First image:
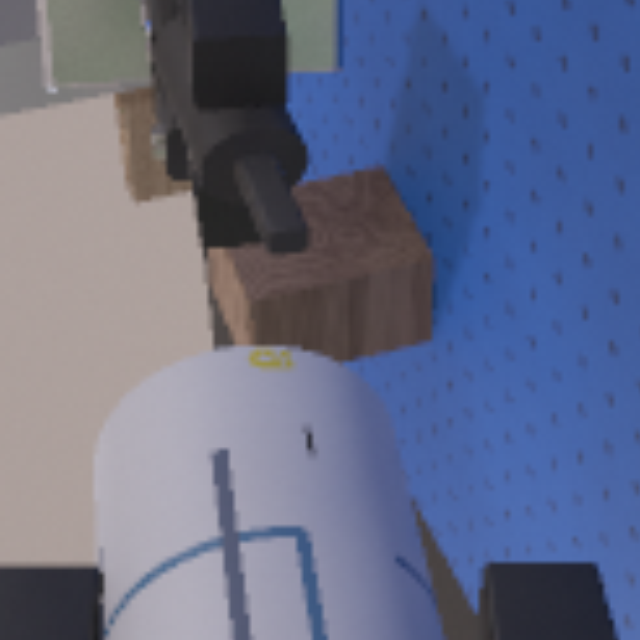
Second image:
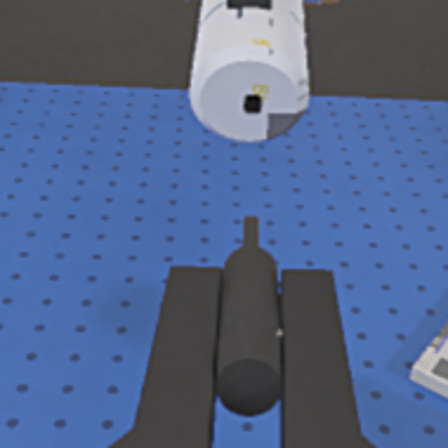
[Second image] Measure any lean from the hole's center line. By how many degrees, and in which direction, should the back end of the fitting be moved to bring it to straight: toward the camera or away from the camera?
8°, away from the camera

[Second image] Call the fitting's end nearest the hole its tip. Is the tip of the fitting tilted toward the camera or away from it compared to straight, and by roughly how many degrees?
Away from the camera, 8°

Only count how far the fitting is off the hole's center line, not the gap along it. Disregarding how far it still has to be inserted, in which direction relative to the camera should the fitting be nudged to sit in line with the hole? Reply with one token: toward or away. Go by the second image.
toward

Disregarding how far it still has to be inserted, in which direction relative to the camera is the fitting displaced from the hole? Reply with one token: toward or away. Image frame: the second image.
away
